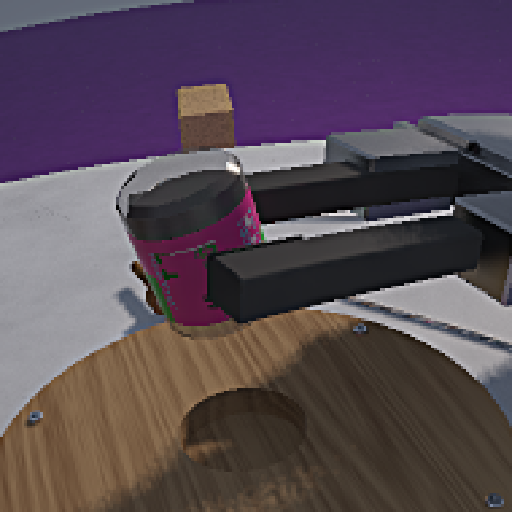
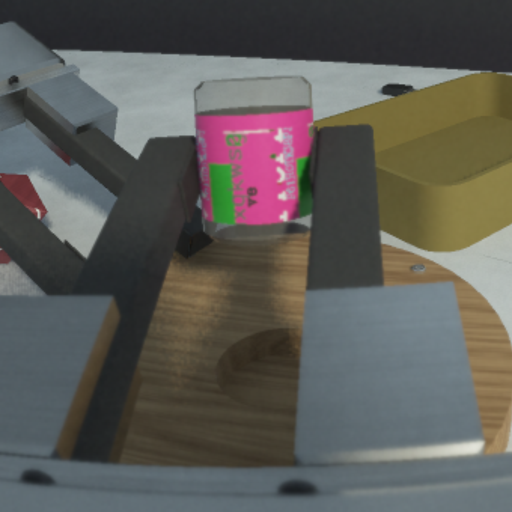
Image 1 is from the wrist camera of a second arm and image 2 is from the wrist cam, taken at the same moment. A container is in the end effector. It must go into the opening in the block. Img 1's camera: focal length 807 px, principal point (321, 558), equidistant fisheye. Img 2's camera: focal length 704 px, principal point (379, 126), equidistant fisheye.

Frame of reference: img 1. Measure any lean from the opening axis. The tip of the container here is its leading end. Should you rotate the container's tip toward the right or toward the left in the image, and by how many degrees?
Toward the left, 12°
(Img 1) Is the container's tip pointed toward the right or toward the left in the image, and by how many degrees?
Toward the right, 12°
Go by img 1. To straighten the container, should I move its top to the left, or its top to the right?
Top to the right
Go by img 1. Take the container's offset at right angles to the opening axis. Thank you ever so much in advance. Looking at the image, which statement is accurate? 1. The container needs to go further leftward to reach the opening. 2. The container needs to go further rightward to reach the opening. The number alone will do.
2
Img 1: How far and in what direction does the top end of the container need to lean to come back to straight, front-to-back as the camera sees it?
5° away from the camera
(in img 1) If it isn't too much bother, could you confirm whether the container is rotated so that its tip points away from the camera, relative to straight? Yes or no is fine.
Yes
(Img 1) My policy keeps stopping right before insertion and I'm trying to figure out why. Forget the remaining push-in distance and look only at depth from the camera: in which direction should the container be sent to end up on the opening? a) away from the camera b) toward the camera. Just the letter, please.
a
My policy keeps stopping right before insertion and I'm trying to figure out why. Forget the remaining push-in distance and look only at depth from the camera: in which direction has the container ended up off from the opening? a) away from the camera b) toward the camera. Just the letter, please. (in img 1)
b
